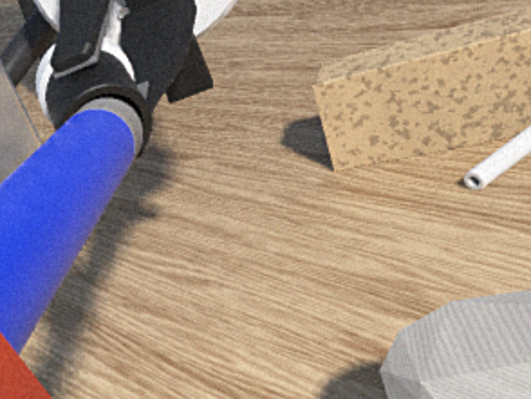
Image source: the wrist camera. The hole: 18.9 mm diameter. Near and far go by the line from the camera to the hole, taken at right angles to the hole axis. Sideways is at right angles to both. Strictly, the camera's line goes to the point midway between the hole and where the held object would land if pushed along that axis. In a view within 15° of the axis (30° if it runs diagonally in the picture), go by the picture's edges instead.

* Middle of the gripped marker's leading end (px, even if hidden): (105, 135)
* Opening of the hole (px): (105, 130)
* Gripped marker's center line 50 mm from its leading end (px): (61, 190)
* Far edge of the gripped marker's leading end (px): (117, 165)
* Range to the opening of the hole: 22.6 cm
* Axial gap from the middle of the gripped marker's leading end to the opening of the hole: 16.8 mm
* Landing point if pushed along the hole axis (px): (93, 108)
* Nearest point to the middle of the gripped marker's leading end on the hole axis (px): (118, 157)
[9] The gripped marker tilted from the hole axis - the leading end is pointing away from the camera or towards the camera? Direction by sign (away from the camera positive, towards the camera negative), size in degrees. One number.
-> 19
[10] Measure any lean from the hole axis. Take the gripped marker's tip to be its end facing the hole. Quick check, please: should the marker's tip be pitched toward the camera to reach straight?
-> Yes
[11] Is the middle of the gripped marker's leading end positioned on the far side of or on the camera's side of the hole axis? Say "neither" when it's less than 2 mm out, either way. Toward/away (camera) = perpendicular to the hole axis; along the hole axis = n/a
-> Camera's side
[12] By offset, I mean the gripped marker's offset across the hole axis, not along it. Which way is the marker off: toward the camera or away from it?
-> Toward the camera, 6.8 mm.
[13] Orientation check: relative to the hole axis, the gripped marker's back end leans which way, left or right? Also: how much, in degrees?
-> Left, 13°
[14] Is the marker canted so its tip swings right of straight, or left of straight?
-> Right
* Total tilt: 23°
